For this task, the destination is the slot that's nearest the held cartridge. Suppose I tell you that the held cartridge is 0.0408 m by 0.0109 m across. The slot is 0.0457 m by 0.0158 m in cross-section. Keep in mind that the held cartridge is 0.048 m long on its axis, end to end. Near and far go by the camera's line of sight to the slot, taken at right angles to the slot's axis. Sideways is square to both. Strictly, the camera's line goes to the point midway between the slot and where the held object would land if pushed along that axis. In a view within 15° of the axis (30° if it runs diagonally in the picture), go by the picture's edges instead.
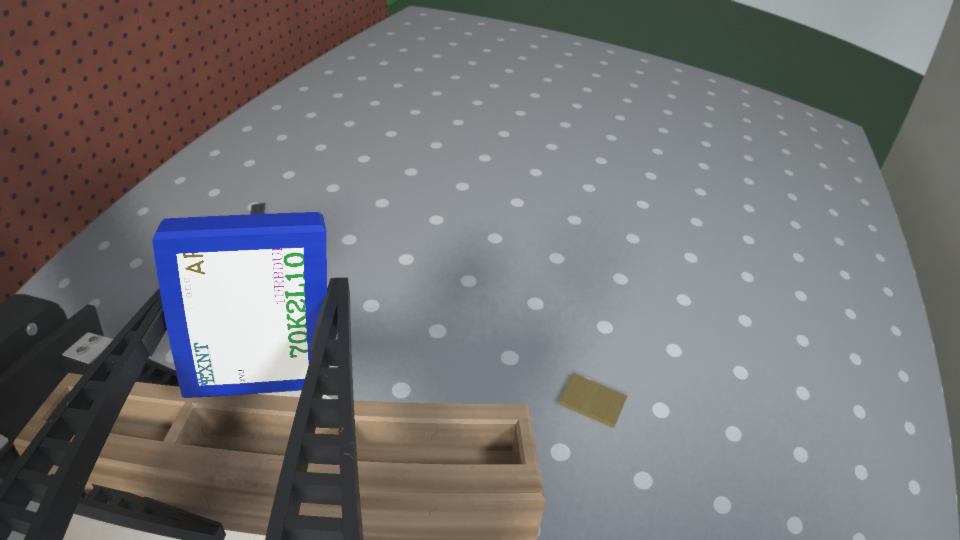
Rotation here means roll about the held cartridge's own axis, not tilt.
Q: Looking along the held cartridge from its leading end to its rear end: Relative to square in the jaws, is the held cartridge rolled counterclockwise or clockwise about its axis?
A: Clockwise

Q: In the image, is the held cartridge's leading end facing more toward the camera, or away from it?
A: Away
